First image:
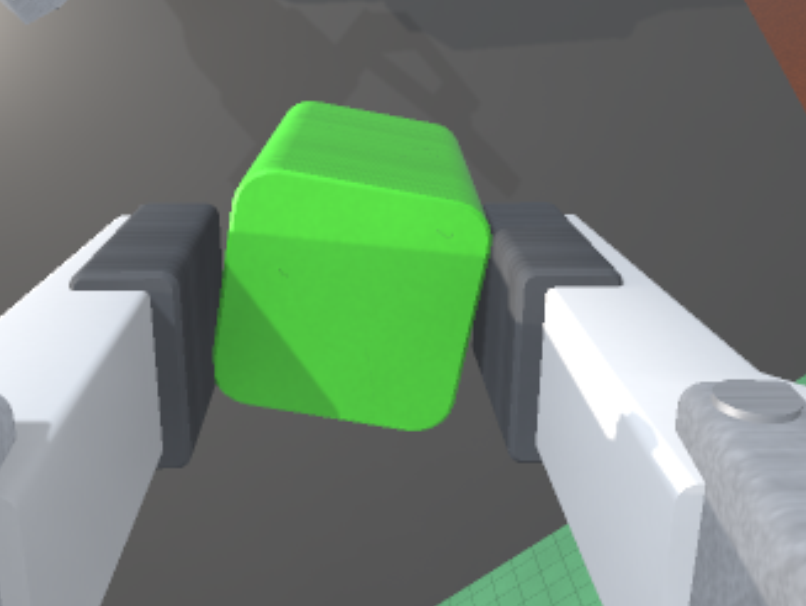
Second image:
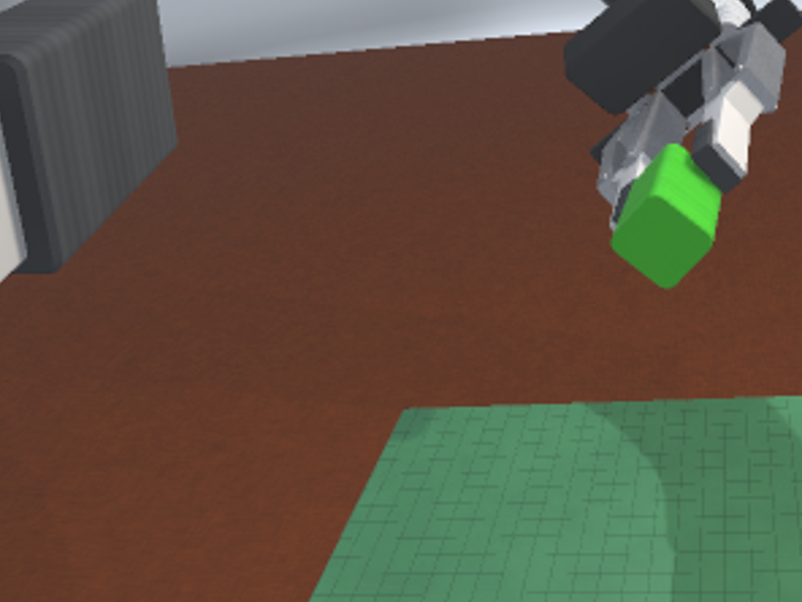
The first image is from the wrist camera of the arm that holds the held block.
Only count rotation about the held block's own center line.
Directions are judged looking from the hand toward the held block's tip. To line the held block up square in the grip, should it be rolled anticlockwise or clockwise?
Anticlockwise
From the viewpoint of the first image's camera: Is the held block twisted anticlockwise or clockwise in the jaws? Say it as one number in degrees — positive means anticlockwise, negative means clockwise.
-10
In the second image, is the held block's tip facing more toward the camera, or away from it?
Toward
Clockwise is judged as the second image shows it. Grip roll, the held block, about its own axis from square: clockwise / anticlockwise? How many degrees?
10 degrees anticlockwise
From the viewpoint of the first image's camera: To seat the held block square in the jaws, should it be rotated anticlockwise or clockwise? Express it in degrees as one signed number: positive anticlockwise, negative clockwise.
10
